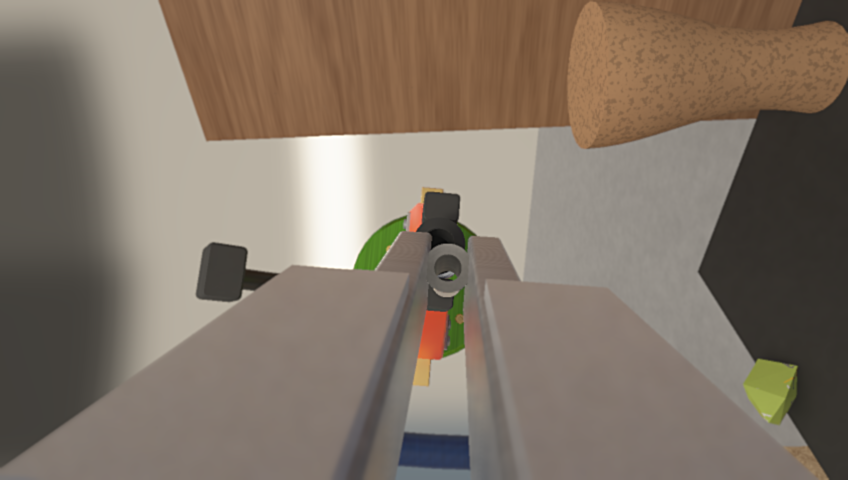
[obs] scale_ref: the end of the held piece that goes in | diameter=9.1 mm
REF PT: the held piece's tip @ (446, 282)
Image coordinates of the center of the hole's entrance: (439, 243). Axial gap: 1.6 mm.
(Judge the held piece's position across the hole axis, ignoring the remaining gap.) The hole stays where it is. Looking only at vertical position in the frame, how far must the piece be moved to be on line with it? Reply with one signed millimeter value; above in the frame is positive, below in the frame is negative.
+12.3 mm
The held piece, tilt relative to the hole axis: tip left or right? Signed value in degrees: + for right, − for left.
4
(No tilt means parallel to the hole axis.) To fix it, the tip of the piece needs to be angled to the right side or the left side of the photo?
It needs to be angled to the left side.
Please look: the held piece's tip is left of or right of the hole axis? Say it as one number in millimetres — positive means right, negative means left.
2.2
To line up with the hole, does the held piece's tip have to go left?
Yes
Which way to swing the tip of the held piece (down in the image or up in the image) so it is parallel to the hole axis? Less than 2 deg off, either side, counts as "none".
none
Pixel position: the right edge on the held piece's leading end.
(461, 282)
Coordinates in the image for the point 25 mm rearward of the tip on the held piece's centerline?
(447, 269)
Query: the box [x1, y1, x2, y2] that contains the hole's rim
[424, 228, 454, 258]
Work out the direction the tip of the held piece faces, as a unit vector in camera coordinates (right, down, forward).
[0.03, 0.21, 0.98]
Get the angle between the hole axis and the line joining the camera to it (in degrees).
11 deg
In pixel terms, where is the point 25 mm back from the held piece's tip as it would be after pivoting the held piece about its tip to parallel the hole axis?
(455, 271)
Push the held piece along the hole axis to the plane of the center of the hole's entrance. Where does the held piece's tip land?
(446, 282)
